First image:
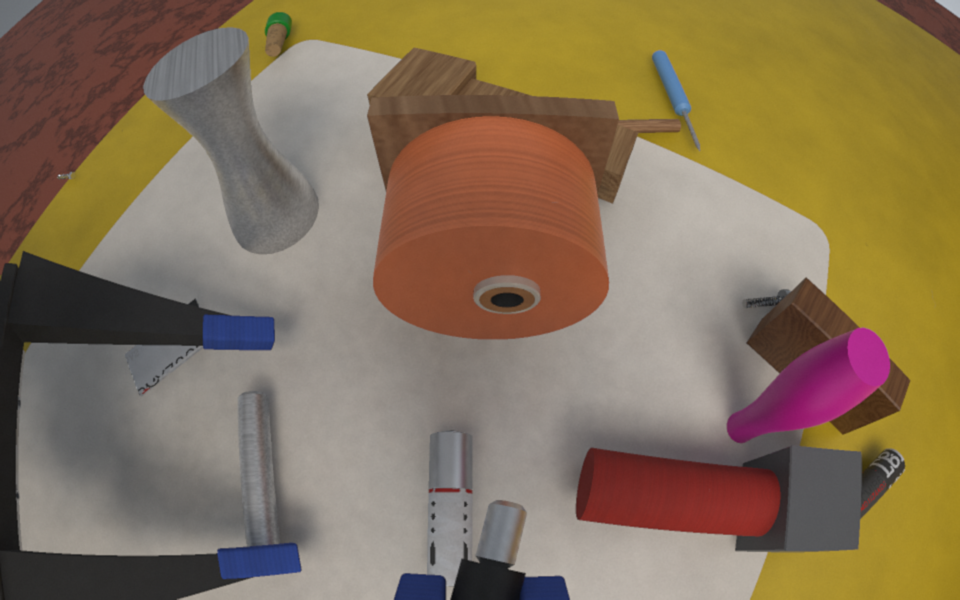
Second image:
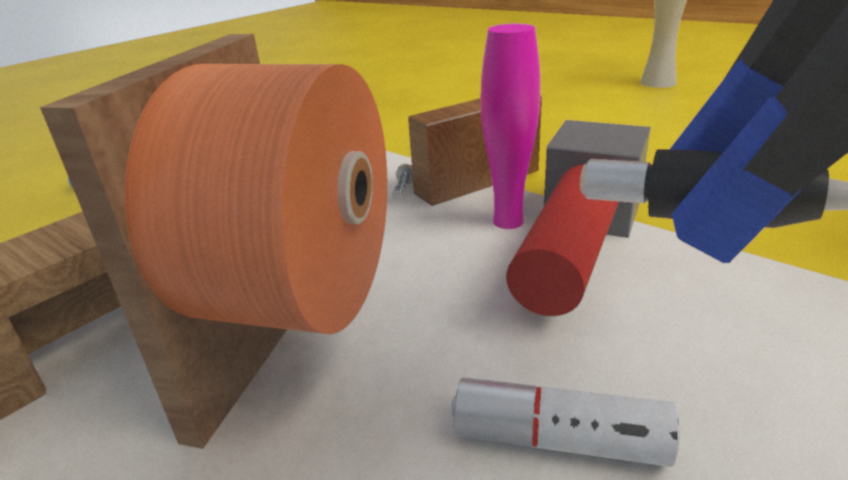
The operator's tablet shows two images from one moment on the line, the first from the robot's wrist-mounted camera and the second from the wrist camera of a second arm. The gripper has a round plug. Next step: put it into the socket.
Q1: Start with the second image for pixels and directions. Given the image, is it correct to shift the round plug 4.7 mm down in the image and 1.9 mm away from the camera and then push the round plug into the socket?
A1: Not yet. Swing the round plug's tail end 14° away from the camera, pivoting on its leading end. Then make that move, and slide it straight in.
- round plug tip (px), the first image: (509, 503)
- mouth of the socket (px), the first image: (507, 300)
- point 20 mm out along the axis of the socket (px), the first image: (507, 374)
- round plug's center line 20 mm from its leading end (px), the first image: (486, 593)
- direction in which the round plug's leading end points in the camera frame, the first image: [0.24, -0.83, 0.51]
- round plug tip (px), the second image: (583, 178)
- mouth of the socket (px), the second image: (361, 188)
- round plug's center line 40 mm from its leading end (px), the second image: (806, 193)
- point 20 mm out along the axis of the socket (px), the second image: (443, 192)
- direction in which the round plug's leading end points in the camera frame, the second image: [-0.88, -0.12, 0.46]
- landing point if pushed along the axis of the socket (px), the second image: (359, 168)
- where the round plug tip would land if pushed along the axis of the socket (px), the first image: (509, 291)
